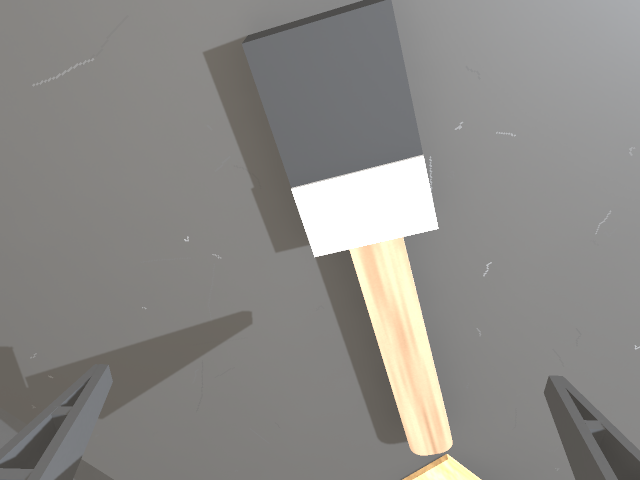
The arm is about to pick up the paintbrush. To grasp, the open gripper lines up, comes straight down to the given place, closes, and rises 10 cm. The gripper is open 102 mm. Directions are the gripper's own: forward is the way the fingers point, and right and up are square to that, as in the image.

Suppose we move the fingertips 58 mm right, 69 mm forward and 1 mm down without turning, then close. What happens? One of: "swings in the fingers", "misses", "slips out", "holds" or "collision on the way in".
collision on the way in

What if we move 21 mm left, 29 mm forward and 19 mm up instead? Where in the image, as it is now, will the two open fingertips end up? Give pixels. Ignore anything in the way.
(57, 237) and (445, 245)

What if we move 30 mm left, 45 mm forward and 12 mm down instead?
(73, 296) and (393, 304)
